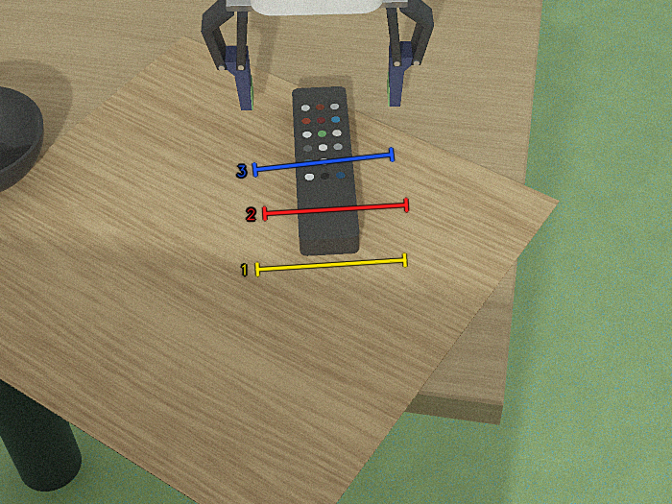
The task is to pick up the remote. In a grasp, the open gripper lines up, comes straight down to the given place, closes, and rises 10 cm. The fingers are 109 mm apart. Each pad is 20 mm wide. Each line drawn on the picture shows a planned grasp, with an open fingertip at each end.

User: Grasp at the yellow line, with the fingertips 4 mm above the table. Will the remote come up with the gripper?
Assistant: No
